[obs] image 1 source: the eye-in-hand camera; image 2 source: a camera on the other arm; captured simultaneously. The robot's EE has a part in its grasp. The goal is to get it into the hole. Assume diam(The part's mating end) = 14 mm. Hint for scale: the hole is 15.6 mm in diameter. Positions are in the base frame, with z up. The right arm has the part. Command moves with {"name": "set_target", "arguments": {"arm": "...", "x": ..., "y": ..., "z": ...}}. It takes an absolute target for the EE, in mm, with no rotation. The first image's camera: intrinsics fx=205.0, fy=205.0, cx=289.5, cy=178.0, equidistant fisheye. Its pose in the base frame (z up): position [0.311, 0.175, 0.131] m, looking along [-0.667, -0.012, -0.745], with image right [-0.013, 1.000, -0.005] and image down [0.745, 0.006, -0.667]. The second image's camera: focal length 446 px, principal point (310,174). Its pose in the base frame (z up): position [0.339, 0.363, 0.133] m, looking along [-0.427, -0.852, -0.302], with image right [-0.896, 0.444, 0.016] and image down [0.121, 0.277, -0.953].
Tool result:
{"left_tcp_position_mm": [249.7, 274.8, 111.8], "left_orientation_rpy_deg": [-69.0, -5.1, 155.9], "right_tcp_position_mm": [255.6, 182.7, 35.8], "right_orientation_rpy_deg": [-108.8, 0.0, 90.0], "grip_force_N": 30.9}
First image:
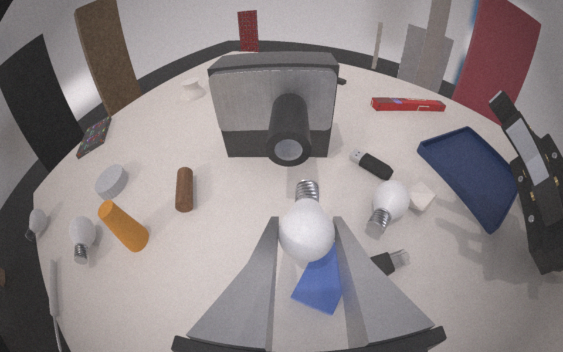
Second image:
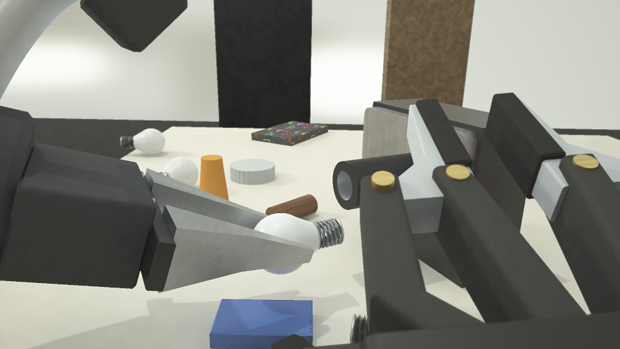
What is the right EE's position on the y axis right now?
182.7
